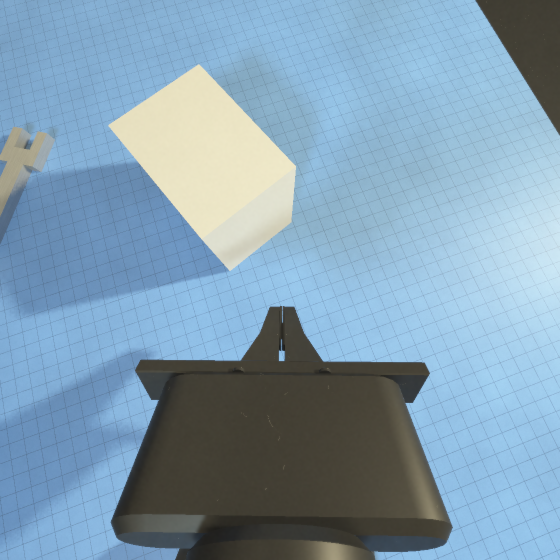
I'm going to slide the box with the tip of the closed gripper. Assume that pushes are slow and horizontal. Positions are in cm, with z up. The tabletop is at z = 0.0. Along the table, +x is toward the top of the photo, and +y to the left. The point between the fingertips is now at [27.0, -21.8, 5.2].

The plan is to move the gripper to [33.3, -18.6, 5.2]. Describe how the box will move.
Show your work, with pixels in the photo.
The push goes from [282, 308] to [229, 204].
In the photo, it goes mostly up.
The center of mass is at [216, 182]. Projected to the push's height, it's at [211, 170].
The push's line passes through the center of mass.
Pushing up, through the center of mass, slides it with almost no turn.
Answer: It slides along with almost no turn.

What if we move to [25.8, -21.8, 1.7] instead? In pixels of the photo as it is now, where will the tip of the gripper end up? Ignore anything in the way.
[282, 330]

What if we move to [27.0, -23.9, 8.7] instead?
[332, 302]
